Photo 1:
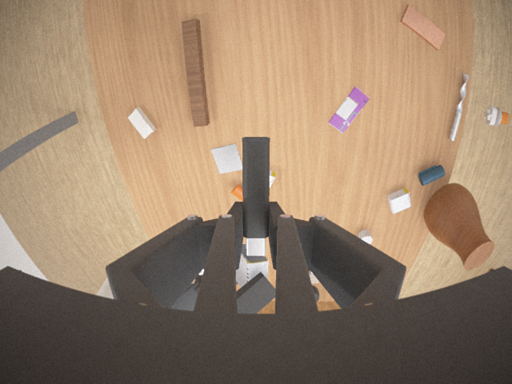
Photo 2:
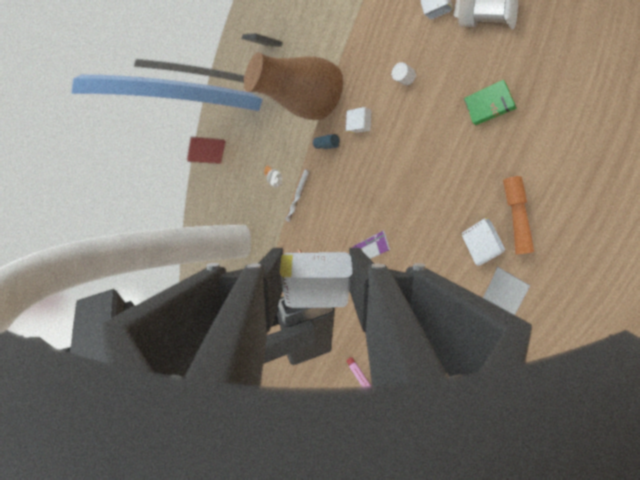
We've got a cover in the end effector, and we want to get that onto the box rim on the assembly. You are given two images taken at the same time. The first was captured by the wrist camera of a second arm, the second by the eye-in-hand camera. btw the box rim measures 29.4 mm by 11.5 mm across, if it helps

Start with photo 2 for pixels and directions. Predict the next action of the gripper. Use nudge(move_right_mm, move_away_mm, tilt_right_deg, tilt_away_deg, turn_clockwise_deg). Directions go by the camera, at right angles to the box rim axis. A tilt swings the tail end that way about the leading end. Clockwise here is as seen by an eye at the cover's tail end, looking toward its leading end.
nudge(-6.0, 1.9, 0, 2, -23)
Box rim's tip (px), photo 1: [255, 245]
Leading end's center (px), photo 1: [250, 252]
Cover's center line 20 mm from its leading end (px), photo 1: [249, 277]
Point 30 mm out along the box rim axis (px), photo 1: [255, 284]
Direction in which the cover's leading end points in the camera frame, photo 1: [0.03, -0.99, -0.16]
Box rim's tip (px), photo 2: [305, 300]
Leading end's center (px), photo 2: [316, 295]
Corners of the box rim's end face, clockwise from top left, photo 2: [276, 300], [325, 284], [334, 299], [283, 317]
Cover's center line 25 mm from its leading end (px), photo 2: [316, 266]
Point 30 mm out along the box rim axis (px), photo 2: [303, 264]
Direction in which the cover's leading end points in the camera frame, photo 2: [0.00, 0.69, 0.72]
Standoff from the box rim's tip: 7 mm
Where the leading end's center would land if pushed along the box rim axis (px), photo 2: [316, 303]
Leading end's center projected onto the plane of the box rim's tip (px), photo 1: [250, 242]
